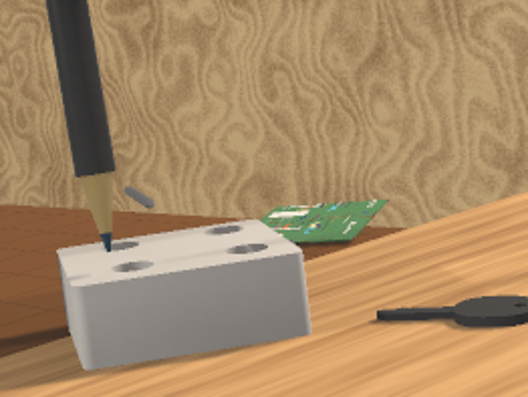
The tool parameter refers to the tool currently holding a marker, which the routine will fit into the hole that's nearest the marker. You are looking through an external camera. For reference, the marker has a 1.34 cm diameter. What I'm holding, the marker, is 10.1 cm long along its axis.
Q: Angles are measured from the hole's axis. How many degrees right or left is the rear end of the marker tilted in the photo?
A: 2° left.
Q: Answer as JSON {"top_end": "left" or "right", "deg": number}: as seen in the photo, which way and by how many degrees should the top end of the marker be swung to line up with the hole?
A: {"top_end": "right", "deg": 2}
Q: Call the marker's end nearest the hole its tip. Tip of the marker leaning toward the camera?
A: Yes
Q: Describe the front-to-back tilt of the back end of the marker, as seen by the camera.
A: Leaning away from the camera
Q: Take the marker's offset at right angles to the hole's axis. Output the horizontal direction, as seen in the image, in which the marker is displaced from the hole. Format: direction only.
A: left
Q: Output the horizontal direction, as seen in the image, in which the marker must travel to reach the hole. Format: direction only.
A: right
